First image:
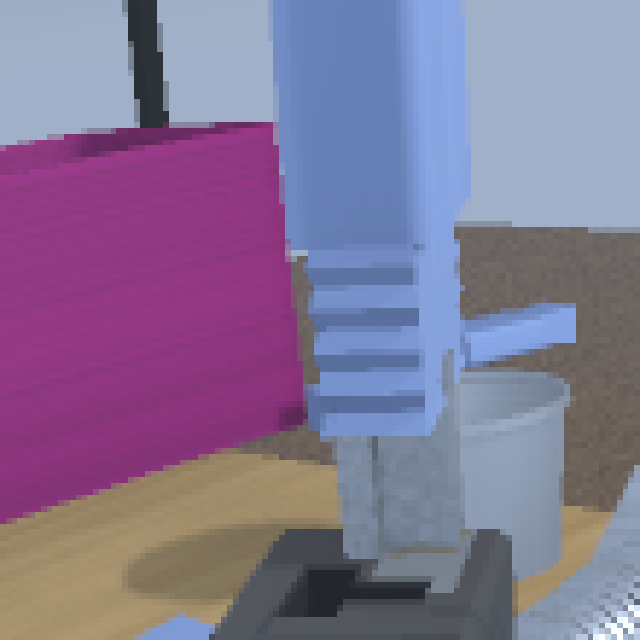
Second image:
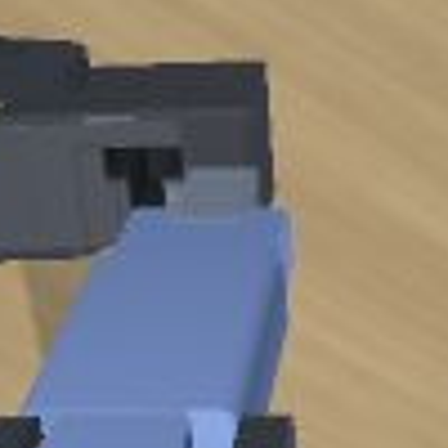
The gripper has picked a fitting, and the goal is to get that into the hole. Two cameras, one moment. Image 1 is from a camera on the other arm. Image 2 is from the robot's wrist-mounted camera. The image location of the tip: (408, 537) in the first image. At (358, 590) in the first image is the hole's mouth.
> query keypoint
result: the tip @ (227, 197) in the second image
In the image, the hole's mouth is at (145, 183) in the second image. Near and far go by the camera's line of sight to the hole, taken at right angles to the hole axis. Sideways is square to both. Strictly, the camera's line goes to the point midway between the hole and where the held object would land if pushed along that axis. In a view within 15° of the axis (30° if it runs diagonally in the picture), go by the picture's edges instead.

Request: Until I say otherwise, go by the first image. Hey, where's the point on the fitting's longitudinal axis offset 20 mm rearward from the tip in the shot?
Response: (388, 265)
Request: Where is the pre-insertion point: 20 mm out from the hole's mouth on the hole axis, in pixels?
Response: (340, 297)
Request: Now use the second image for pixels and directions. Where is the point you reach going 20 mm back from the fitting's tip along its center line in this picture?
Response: (195, 280)
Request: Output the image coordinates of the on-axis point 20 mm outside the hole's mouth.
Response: (110, 267)
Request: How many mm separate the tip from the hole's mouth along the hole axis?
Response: 0.3 mm
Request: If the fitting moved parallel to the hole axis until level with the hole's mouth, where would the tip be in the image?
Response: (227, 196)
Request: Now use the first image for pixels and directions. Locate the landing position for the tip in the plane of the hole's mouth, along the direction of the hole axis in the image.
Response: (409, 541)
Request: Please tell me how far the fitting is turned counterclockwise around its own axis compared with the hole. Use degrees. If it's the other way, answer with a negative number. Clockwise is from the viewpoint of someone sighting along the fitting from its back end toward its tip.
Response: 0.0
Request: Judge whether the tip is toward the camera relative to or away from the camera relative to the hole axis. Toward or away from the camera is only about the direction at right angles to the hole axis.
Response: Away
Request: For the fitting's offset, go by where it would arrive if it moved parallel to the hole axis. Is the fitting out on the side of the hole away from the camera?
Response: Yes
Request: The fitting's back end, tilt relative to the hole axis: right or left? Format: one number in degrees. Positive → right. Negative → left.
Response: -1.5
